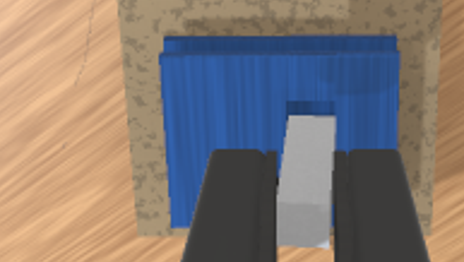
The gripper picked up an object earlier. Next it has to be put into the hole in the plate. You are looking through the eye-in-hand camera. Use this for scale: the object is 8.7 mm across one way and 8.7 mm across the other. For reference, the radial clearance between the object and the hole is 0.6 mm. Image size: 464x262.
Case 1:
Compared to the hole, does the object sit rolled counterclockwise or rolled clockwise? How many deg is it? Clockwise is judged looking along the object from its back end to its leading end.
clockwise, 1°
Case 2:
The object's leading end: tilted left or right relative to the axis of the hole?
right
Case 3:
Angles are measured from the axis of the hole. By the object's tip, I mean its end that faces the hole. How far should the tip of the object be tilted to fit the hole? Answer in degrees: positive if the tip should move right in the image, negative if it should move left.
-4°
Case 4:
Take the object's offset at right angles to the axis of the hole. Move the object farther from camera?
Yes
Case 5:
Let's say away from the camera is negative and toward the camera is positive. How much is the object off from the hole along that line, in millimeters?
+5.0 mm
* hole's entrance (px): (311, 122)
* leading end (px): (312, 135)
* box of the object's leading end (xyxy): [288, 115, 335, 156]
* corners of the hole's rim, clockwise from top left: (285, 101), (335, 101), (335, 143), (286, 143)
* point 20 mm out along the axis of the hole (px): (311, 186)
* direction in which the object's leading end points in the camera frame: [0.07, -0.35, 0.94]
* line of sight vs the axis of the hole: 34°
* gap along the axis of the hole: 11.8 mm
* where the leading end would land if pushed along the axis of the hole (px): (311, 101)
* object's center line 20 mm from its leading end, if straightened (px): (313, 206)
